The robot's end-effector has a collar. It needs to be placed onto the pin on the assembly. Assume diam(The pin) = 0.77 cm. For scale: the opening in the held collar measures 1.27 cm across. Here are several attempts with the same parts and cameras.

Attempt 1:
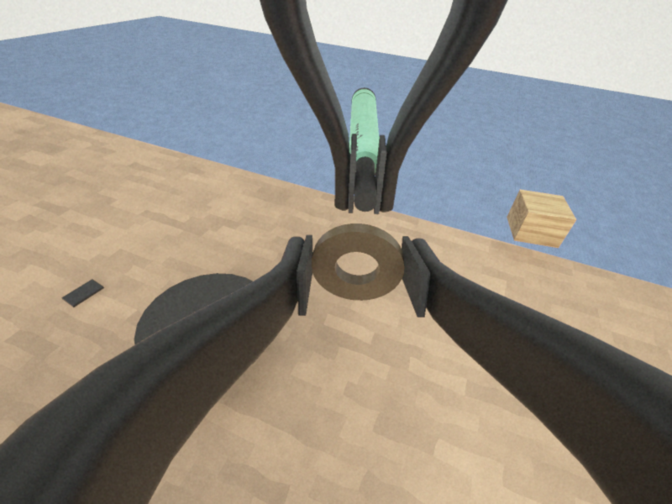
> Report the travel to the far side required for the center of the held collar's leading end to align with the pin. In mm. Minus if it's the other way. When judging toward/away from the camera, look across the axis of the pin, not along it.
-3.7
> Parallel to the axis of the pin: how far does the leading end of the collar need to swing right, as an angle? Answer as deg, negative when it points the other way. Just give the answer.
-3
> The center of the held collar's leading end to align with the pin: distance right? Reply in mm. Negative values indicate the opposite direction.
2.4
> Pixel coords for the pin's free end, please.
(365, 202)

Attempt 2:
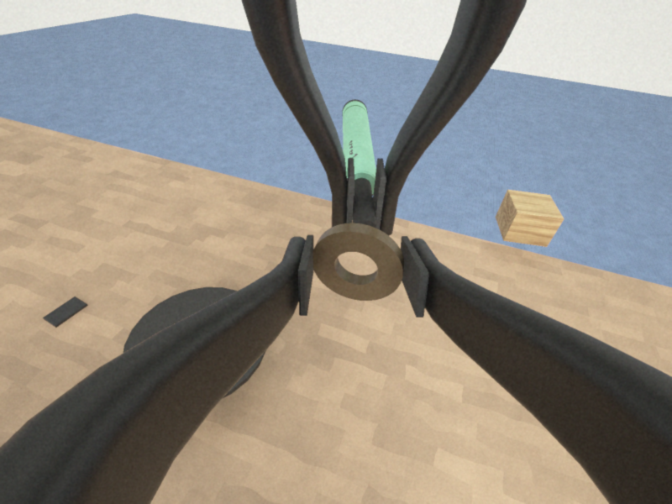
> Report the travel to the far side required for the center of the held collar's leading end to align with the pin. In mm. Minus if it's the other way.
0.3
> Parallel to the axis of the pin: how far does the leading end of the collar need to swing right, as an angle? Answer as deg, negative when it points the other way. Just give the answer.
-14
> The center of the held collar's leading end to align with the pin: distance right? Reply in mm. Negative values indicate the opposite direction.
2.5
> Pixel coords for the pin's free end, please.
(364, 229)

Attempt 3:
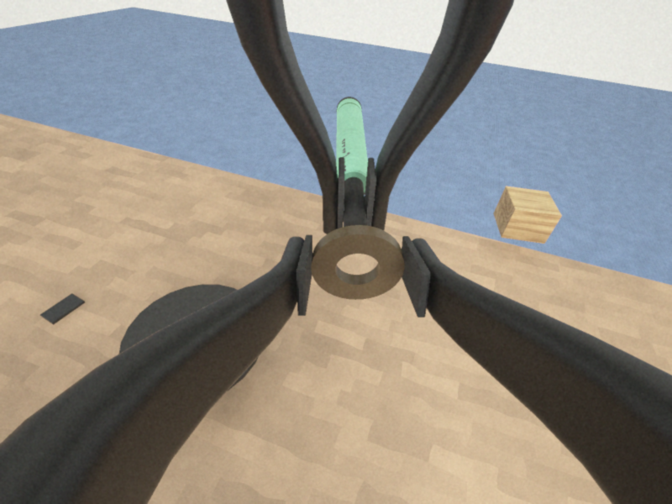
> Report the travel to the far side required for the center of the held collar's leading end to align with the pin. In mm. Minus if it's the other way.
0.0
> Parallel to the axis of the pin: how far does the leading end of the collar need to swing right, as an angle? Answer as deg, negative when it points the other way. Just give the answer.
0
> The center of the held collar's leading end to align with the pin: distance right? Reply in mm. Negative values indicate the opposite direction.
0.0
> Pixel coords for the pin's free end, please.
(355, 229)

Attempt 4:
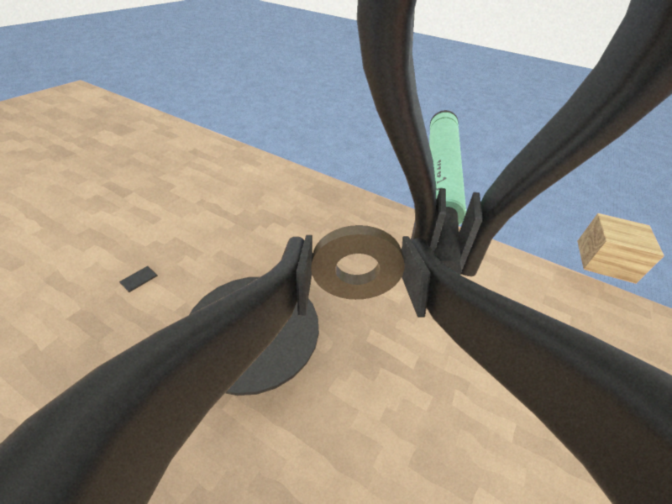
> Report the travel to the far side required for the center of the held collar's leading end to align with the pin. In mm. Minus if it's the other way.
2.9
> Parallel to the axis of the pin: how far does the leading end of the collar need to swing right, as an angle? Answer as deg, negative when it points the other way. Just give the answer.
12
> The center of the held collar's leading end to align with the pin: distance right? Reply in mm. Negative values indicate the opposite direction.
26.1
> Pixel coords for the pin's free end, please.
(447, 270)
